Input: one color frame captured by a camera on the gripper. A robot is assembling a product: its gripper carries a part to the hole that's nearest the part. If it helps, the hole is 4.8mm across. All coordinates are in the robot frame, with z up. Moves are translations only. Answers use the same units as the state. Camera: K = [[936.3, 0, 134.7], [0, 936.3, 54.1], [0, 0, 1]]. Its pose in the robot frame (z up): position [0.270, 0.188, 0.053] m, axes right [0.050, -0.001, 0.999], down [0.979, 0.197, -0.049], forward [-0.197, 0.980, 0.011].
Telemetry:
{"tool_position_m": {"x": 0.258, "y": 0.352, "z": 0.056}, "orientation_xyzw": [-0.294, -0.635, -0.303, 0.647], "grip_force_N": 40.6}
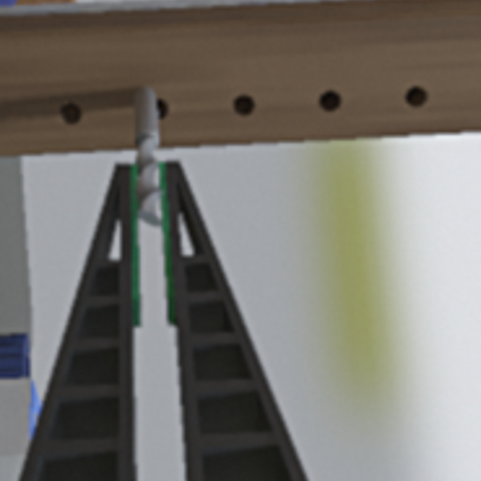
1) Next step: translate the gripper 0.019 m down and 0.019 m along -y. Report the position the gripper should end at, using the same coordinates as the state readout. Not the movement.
{"x": 0.258, "y": 0.333, "z": 0.037}
